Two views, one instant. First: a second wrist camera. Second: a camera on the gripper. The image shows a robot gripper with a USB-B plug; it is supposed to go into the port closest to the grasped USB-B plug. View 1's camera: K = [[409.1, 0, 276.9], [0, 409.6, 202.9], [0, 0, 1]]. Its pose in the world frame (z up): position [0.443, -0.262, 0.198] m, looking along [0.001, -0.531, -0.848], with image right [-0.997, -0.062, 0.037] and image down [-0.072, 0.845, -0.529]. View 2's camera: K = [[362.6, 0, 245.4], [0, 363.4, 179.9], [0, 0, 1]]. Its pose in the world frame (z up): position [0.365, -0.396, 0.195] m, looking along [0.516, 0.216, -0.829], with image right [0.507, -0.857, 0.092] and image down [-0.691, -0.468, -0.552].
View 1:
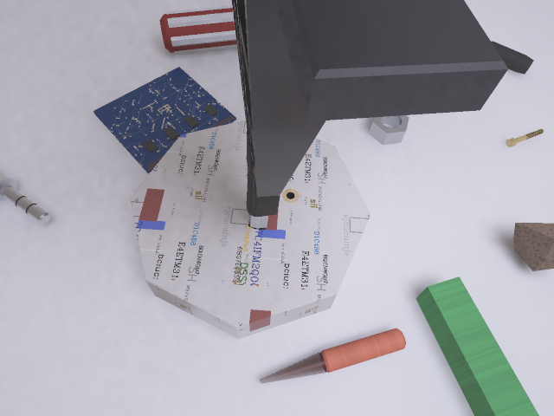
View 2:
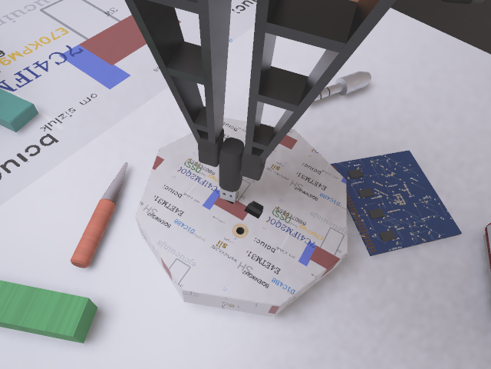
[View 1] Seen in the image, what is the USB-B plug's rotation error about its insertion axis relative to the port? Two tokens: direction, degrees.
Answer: anticlockwise 12
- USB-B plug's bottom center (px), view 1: (257, 220)
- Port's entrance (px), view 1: (257, 221)
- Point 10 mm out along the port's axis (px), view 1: (257, 209)
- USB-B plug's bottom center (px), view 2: (229, 194)
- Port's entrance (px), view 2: (229, 194)
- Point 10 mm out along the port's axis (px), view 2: (230, 184)
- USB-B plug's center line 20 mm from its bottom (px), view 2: (231, 173)
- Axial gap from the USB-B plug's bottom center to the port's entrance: 0.3 mm
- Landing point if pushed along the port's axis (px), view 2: (229, 194)
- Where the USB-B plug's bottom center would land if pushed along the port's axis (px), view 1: (257, 221)
